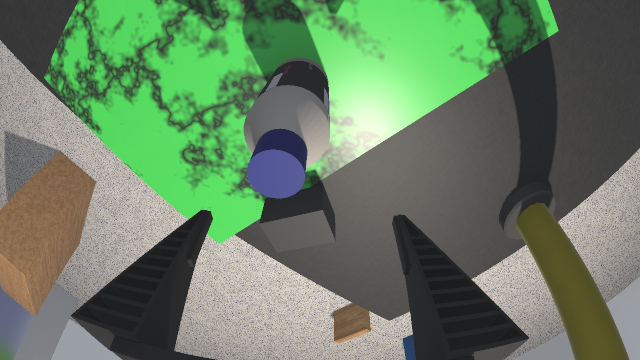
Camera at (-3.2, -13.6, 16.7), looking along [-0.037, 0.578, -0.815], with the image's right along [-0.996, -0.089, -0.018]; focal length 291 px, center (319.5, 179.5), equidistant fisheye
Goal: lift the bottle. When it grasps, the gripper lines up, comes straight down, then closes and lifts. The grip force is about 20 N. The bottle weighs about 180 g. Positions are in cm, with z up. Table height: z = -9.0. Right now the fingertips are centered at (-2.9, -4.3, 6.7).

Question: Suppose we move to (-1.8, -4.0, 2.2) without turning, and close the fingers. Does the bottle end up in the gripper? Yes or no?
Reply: No

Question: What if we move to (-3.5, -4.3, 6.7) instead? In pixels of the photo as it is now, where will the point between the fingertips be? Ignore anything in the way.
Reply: (314, 219)

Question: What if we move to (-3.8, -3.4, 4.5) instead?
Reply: (319, 204)

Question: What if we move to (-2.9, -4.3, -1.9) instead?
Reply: (309, 135)

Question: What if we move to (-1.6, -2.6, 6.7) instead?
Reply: (272, 239)
